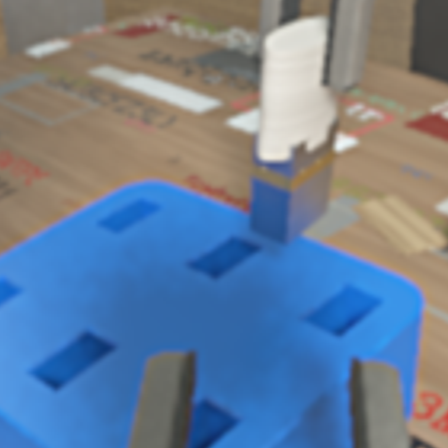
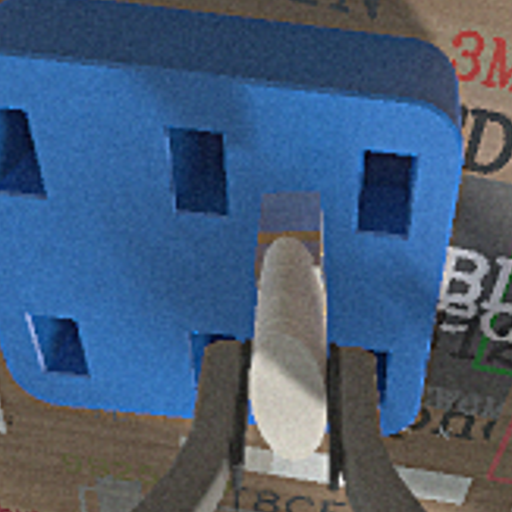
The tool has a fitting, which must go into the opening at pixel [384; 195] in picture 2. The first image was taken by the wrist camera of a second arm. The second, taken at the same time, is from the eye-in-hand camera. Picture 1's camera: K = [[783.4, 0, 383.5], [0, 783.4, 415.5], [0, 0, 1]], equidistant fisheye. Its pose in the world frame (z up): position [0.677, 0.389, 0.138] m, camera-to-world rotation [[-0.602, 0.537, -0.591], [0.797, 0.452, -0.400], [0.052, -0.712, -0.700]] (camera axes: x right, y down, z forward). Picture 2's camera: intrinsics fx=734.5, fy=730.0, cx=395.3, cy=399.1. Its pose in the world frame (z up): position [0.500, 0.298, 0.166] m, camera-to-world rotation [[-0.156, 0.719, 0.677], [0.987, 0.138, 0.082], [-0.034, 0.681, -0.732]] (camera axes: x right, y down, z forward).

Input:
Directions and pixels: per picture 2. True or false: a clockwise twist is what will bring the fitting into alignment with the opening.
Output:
True

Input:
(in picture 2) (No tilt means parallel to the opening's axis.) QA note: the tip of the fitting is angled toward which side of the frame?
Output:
Left
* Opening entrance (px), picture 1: (344, 307)
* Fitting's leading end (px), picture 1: (289, 222)
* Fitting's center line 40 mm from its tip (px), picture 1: (305, 51)
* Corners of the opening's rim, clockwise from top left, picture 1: (301, 317), (348, 282), (384, 298), (339, 335)
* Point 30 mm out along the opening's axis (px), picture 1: (347, 187)
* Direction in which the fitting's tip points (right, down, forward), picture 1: [-0.15, 0.66, 0.74]
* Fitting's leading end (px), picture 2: (295, 232)
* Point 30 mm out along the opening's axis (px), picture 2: (376, 282)
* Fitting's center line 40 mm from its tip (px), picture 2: (289, 382)
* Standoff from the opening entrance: 16.7 mm
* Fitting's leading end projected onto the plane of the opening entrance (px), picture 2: (307, 188)
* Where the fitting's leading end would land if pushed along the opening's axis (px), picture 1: (290, 284)

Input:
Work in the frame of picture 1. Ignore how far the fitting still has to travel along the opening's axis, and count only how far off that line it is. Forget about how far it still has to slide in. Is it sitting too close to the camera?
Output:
No

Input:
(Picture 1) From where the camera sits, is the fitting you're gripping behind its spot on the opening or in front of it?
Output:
Behind
